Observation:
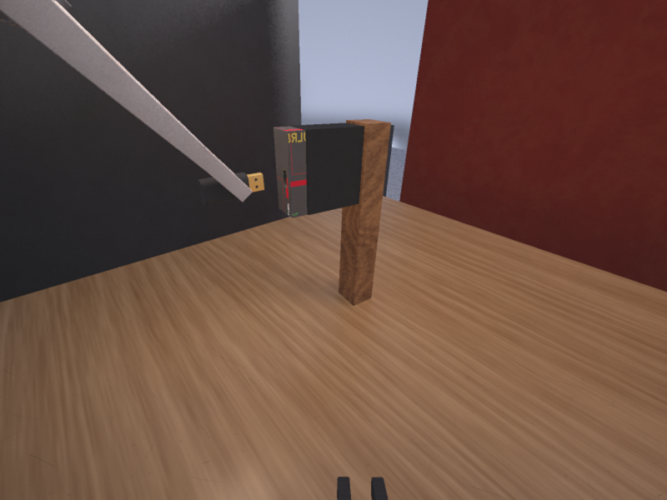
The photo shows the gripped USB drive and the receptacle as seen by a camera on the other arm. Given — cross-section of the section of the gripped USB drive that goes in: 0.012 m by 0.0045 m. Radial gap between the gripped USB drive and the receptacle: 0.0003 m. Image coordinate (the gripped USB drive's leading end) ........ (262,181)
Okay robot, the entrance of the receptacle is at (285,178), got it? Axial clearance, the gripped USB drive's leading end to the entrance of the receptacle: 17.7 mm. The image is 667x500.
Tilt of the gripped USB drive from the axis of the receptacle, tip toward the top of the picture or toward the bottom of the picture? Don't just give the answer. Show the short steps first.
Tip at (262,181)
30 mm back along its center line: (221,188)
If it were straight, that would be at (221,187)
The difference has a component of 1.5 px toward the bottom of the picture
At about 1.51 px/mm, that's 1.5 / 1.51 = 1.0 mm
Its back end leans asin(1.0 / 30) = 2° that way, so its tip points toward the top of the picture
So: Up
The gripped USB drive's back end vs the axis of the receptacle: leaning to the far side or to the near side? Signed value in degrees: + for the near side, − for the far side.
2
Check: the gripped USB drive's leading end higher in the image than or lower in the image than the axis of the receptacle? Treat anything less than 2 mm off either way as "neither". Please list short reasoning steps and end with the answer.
Tip at (262,181), receptacle at (285,178)
Gap along the axis ≈ 17.7 mm
Pushed straight in, it lands at (284,177)
Its miss has a component of 0.7 px toward the top of the picture
Scale that way ≈ 1.35 px/mm
Offset = 0.7 / 1.35 = 0.5 mm
So: neither
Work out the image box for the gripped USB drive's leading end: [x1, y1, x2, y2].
[260, 172, 264, 189]
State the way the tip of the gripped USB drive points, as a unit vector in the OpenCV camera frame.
[0.81, -0.29, 0.51]
